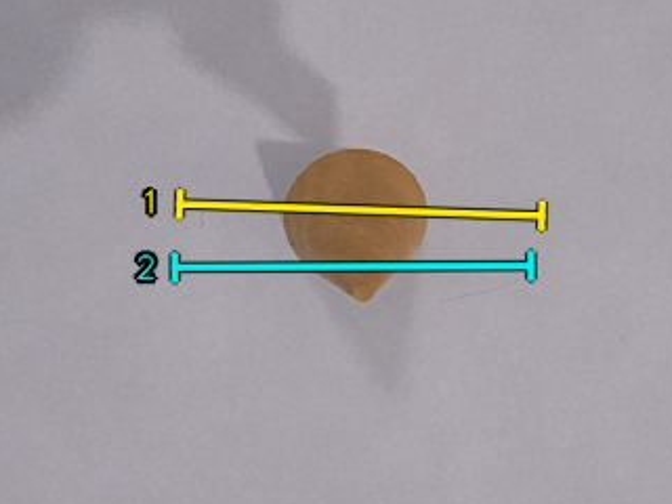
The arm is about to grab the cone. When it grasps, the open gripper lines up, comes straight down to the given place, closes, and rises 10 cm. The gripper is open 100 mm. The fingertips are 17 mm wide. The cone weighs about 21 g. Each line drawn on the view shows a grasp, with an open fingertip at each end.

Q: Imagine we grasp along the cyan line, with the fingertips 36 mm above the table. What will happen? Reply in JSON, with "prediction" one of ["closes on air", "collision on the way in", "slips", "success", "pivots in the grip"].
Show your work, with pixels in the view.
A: Open fingertips: (174, 267) and (530, 265)
Way in: clear.
The fingers overlap it by 19 mm from their tips.
Width at the pads: 17 mm
Once gripped, the pads press on it about 20° from head-on.
Weight: about 21 g
Center of mass: (357, 236), 0 mm horizontally from the middle of where it's gripped
The pads can hold that.
Answer: {"prediction": "success"}
